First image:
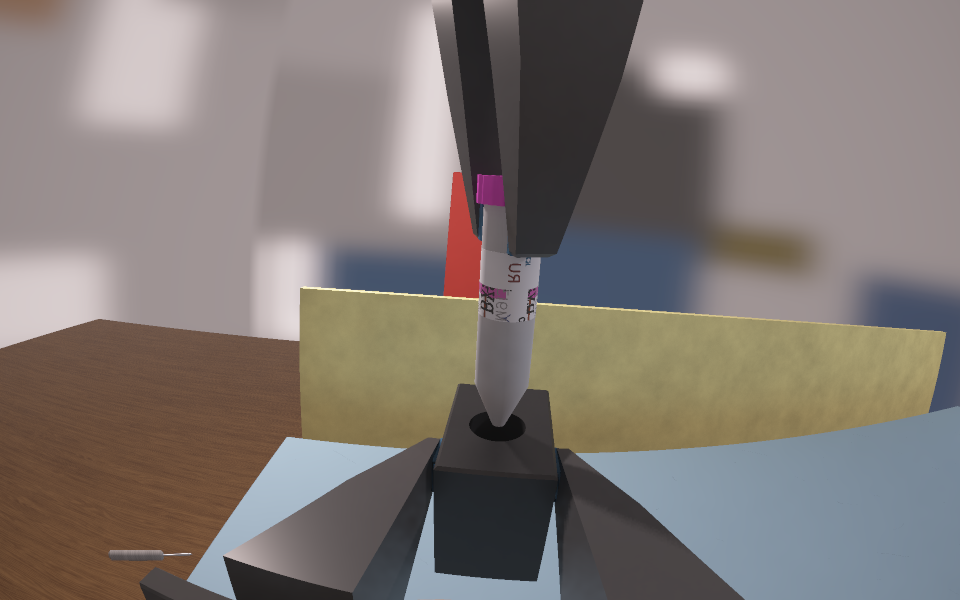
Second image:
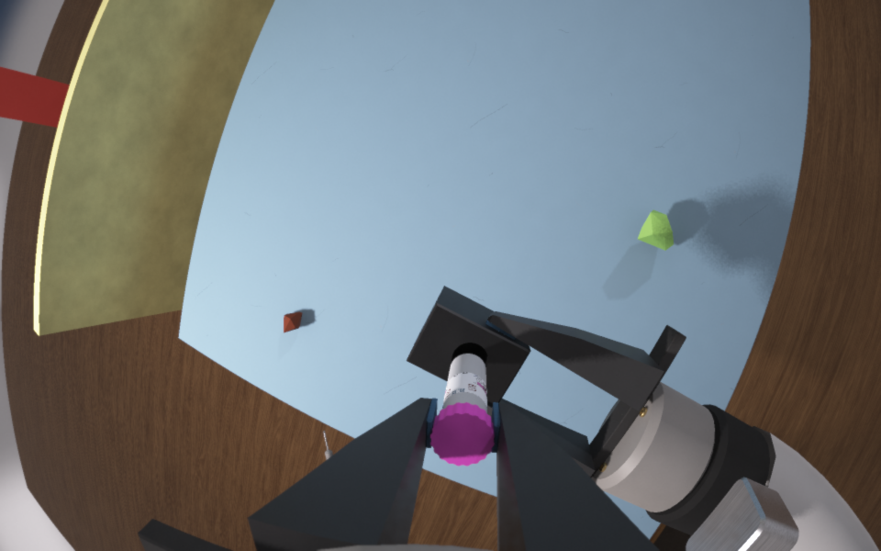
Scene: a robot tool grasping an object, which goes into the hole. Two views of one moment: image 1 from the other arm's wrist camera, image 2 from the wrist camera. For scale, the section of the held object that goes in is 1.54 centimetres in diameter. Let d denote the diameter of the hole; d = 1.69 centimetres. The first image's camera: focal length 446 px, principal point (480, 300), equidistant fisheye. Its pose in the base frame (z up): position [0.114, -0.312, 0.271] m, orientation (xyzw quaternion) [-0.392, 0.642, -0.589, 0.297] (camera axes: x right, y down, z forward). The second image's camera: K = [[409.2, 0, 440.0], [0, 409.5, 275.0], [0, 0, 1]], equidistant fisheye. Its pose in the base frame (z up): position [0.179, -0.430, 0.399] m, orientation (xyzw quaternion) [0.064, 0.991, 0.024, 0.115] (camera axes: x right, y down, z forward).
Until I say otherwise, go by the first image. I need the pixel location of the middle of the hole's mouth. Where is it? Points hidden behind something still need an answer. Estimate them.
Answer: (497, 425)
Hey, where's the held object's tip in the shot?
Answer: (498, 423)
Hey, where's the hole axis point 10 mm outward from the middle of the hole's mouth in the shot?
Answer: (499, 396)
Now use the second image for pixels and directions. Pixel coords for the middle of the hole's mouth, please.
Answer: (469, 359)
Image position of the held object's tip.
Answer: (468, 359)
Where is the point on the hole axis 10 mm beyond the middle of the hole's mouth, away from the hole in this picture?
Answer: (469, 367)
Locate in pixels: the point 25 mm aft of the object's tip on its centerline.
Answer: (467, 380)
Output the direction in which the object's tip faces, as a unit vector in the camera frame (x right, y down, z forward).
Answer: [0.09, -0.15, 0.98]
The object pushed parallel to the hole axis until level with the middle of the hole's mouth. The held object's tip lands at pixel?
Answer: (468, 358)
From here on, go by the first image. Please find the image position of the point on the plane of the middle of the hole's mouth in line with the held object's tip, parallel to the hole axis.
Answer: (498, 424)
